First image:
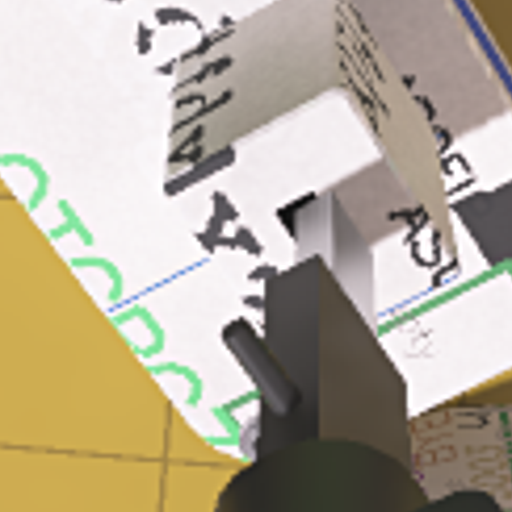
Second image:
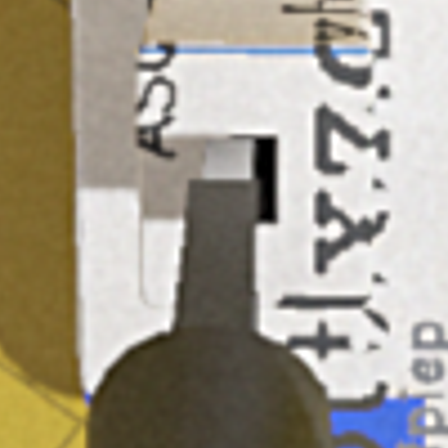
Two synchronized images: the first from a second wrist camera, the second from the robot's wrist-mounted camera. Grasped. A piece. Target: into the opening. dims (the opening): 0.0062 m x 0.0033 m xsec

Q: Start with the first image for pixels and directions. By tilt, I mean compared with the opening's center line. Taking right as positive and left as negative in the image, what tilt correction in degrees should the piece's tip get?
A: -2°
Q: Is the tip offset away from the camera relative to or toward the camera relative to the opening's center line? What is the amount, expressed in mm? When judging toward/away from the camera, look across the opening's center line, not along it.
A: Toward, 0.5 mm
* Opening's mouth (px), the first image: (314, 232)
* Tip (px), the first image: (334, 230)
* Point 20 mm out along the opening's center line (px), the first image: (323, 385)
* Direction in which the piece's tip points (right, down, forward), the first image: [-0.05, -0.39, 0.92]
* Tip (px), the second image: (230, 181)
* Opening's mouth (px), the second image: (254, 180)
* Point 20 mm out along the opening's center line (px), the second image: (242, 302)
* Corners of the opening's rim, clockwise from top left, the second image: (228, 134), (280, 135), (280, 225), (229, 225)
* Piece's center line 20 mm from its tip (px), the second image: (221, 314)
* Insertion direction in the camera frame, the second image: [0.02, -0.20, 0.98]
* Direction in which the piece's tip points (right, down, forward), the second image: [0.00, -0.22, 0.97]
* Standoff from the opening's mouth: 0.8 mm
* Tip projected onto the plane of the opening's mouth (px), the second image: (230, 177)
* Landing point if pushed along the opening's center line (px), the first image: (334, 225)
